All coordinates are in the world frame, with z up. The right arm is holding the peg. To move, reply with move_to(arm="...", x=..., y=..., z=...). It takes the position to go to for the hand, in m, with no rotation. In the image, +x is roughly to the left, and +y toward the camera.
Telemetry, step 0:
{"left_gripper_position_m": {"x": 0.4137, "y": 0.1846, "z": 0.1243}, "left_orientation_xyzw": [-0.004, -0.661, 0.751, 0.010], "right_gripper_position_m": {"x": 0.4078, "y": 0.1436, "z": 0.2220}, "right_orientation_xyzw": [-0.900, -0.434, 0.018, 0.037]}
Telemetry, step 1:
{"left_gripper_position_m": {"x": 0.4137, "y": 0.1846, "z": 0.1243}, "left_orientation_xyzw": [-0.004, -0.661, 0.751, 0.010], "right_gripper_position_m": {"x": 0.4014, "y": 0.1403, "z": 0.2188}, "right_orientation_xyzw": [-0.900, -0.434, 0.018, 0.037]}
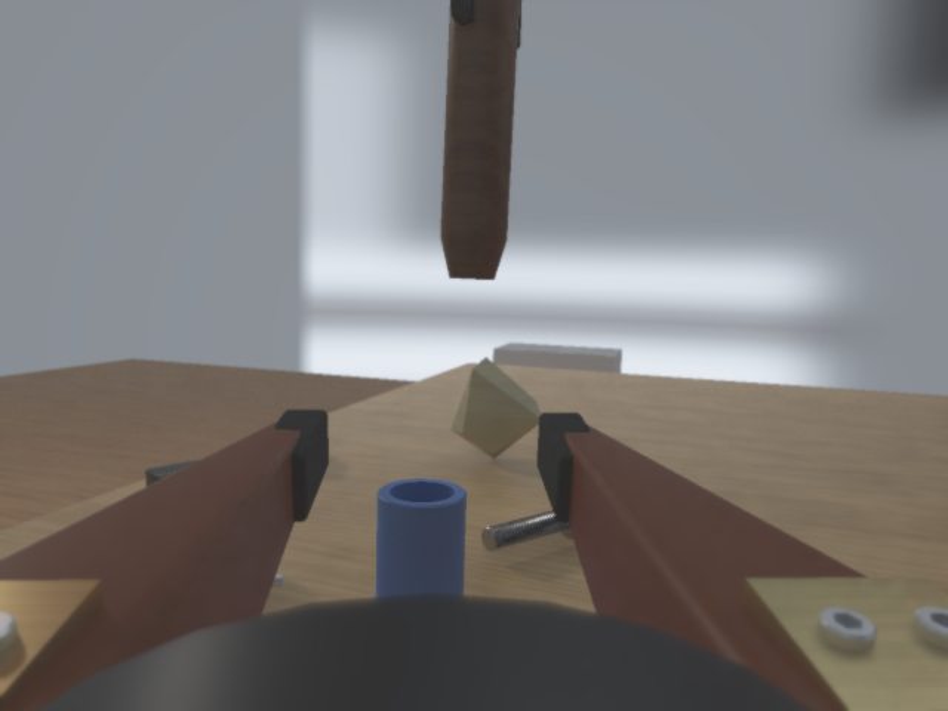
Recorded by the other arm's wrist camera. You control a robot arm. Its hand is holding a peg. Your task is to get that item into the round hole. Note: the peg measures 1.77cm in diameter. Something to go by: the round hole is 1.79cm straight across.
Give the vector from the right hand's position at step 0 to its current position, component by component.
{"x": -0.0064, "y": -0.0033, "z": -0.0032}
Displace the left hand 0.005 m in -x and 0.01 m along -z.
move_to(arm="left", x=0.4087, y=0.1846, z=0.1143)
